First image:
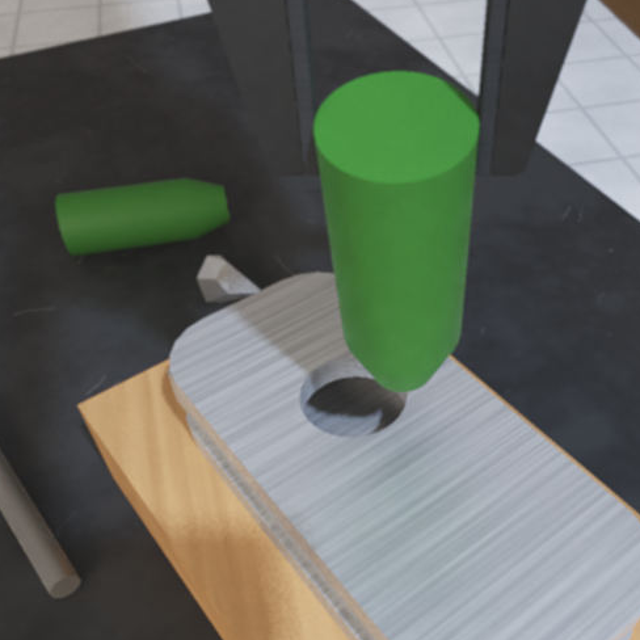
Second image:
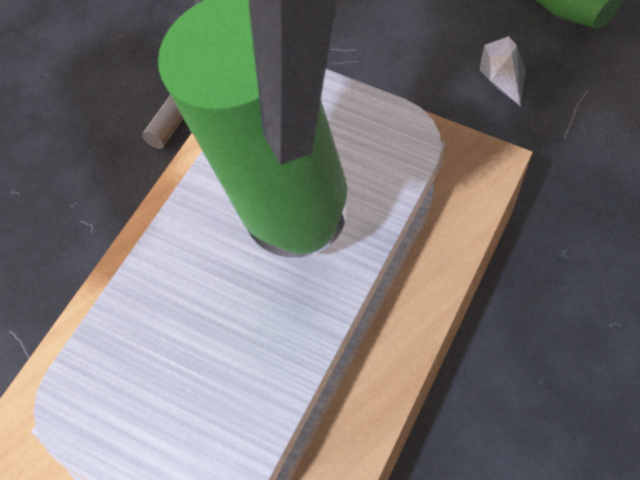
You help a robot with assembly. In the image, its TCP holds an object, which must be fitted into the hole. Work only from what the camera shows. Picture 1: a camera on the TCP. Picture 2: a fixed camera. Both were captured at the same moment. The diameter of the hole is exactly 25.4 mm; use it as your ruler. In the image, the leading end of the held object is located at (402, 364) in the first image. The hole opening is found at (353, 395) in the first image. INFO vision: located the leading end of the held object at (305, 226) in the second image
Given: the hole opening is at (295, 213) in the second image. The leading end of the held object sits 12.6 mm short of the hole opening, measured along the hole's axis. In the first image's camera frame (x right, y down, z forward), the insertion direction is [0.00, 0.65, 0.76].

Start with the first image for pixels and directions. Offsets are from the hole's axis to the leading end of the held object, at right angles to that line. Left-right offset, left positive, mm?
-12 mm

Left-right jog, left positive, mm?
12 mm
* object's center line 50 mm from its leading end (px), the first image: (398, 195)
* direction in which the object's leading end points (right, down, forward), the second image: [0.18, 0.45, 0.88]

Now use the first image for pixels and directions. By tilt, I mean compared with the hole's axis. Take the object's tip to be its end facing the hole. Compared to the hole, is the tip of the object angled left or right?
Right.

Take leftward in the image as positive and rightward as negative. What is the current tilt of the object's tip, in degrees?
-2°

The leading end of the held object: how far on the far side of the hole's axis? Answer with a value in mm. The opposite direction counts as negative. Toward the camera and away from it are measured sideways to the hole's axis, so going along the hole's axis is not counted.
-3

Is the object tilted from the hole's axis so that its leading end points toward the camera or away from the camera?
away
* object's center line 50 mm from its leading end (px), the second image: (249, 98)
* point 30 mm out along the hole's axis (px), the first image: (346, 298)
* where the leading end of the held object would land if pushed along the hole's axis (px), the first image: (402, 401)
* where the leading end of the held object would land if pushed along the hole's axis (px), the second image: (306, 253)
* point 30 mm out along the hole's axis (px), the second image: (290, 140)

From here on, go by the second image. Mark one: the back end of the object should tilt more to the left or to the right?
right
